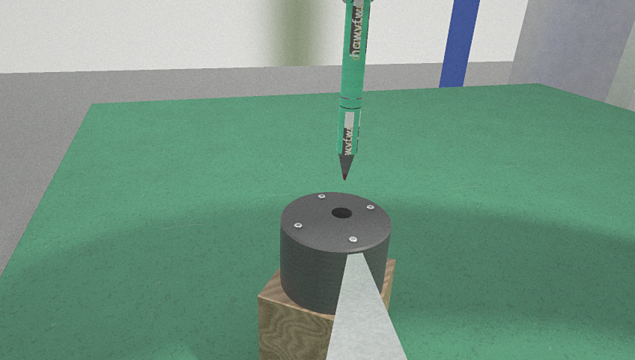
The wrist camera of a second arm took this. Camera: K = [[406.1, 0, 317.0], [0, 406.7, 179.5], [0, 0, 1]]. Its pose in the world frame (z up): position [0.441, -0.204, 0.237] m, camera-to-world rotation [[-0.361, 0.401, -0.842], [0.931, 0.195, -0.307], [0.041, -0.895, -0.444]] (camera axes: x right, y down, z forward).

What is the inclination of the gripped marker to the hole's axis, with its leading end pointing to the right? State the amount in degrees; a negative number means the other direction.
0

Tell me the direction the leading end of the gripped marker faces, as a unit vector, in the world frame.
[0.00, 0.00, -1.00]

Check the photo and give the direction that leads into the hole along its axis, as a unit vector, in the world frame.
[0.00, 0.00, -1.00]

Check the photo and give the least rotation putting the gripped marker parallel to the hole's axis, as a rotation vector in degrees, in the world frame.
[0, 0, 0]
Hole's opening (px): (341, 212)
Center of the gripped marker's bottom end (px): (344, 180)
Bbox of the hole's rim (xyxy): [331, 207, 352, 218]
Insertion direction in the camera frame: [-0.04, 0.89, 0.44]
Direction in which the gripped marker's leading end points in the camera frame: [-0.04, 0.89, 0.44]
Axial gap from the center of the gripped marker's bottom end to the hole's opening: 2.12 cm
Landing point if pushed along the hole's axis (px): (341, 212)
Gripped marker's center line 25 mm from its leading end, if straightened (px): (347, 137)
